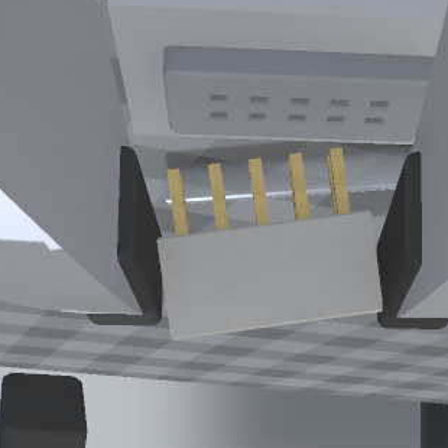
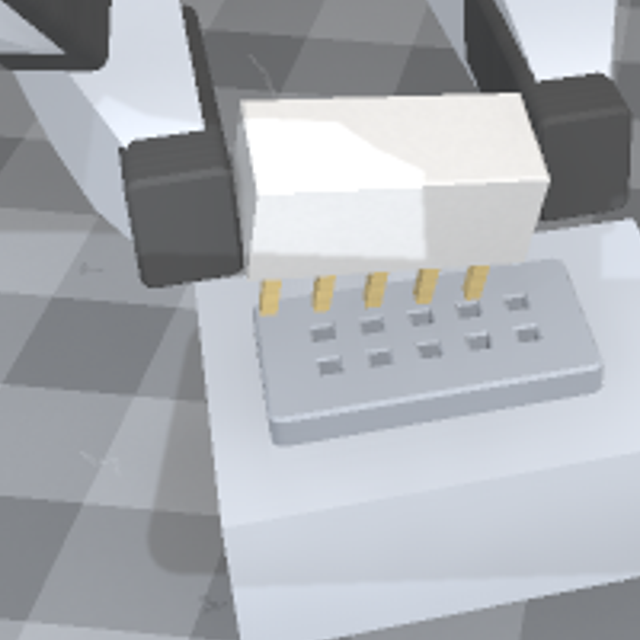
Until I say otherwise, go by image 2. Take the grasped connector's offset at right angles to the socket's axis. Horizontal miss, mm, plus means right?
-5.5 mm
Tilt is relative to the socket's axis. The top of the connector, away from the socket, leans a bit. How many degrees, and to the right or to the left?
10° to the right
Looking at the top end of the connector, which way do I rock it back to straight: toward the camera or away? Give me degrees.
Away from the camera, 12°
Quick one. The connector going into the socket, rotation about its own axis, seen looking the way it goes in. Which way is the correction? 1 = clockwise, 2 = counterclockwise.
1
